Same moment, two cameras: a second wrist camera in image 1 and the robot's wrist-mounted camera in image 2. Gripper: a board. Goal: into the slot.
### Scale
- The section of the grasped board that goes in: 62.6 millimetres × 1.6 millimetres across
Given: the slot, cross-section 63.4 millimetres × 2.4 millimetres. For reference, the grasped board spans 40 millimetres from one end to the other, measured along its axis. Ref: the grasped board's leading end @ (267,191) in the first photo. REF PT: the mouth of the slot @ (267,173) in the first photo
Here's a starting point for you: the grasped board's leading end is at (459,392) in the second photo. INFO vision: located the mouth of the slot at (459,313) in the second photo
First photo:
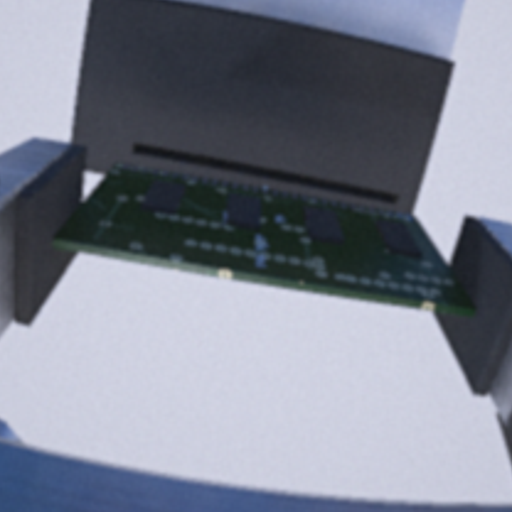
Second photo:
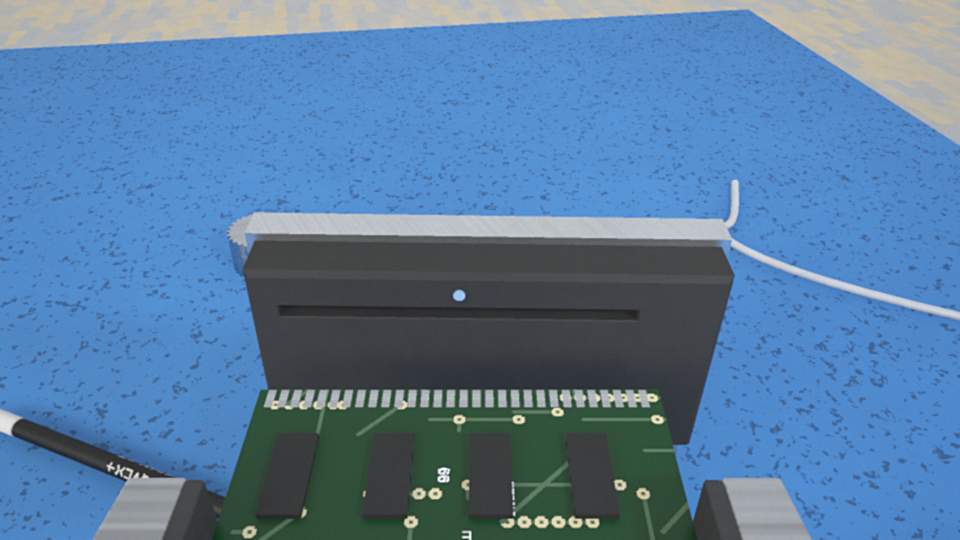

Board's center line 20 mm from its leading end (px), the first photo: (269,228)
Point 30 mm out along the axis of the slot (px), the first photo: (269,219)
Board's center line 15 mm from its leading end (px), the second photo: (457,468)
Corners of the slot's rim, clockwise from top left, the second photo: (279,306), (638,310), (636,321), (281,316)
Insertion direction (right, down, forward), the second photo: [0.00, -0.60, 0.80]
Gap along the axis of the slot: 17.8 mm
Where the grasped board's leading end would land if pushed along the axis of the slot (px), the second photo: (461,319)
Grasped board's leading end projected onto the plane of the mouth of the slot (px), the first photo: (266,167)
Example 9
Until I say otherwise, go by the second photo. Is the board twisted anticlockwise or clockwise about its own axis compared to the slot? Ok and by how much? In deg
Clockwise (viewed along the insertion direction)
1 degree anticlockwise
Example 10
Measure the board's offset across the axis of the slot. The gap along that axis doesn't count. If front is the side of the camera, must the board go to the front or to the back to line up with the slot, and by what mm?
To the front, 1.2 mm.
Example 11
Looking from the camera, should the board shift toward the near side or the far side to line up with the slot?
Near side
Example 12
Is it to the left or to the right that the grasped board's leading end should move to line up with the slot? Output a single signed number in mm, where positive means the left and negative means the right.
0.4
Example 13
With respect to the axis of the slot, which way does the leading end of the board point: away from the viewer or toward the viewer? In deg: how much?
0 degrees
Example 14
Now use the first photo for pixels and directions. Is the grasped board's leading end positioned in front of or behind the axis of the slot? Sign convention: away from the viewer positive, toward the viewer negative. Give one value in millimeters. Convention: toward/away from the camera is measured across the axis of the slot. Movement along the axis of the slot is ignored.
-1.3
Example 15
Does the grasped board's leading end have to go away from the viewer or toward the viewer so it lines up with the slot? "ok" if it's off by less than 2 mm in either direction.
ok
